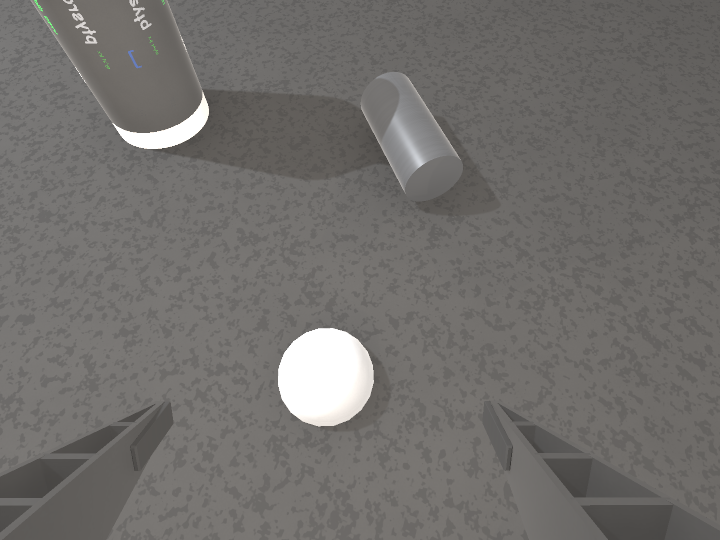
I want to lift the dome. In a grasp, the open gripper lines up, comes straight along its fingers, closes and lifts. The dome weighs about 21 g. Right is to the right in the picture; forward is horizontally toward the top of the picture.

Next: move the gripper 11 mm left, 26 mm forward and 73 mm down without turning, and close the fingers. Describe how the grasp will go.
It slips out of the fingers as they lift.

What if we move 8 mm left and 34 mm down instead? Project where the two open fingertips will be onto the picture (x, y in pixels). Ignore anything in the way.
(187, 428) and (436, 428)

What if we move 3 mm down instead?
(175, 413) and (478, 413)
